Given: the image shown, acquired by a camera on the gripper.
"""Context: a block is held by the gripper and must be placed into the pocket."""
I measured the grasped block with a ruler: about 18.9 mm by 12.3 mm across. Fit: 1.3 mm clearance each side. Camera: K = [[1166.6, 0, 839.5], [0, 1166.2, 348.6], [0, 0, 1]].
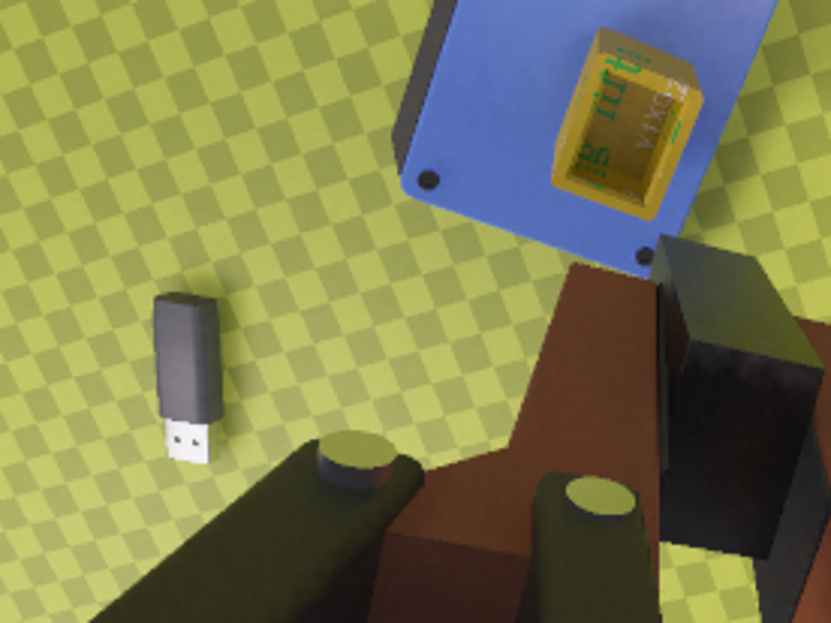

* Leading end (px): (689, 316)
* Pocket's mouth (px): (627, 139)
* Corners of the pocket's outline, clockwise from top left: (609, 73), (684, 103), (643, 203), (570, 176)
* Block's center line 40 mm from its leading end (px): (723, 429)
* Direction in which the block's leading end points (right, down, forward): [-0.20, -0.29, 0.94]
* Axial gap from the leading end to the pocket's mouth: 89.3 mm
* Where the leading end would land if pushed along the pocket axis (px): (657, 128)
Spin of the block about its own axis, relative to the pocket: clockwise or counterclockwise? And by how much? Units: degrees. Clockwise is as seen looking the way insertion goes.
Counterclockwise, 7°
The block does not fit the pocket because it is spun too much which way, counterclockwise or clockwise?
counterclockwise
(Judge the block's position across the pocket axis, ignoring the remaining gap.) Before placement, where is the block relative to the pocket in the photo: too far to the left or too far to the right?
It's too far to the right.
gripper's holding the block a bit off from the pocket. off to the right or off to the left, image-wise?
to the right
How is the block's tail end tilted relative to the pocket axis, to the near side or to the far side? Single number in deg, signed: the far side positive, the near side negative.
-9
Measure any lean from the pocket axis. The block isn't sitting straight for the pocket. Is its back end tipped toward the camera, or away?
Toward
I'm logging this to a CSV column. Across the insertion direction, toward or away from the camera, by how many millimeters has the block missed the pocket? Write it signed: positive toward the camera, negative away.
1.7
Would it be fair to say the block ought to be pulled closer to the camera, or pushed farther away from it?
pushed
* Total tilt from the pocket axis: 9°
